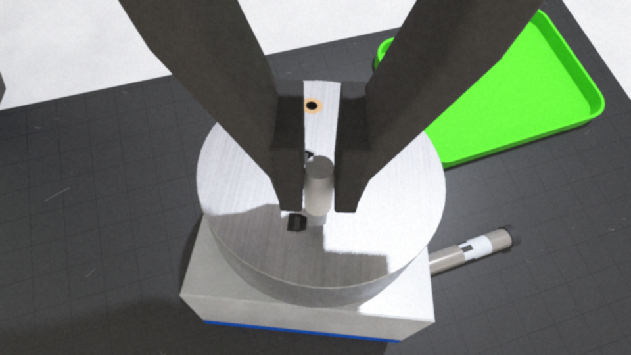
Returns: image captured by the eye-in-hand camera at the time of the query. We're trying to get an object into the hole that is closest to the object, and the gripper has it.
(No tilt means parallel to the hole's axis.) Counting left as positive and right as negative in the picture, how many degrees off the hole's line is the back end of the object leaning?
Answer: 3.3°
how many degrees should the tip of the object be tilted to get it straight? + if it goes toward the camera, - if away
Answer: +2.0°
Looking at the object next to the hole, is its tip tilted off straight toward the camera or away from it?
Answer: Its tip is tilted off away from the camera.
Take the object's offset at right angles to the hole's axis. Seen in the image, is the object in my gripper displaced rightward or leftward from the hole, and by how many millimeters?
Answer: Rightward, 8.3 mm
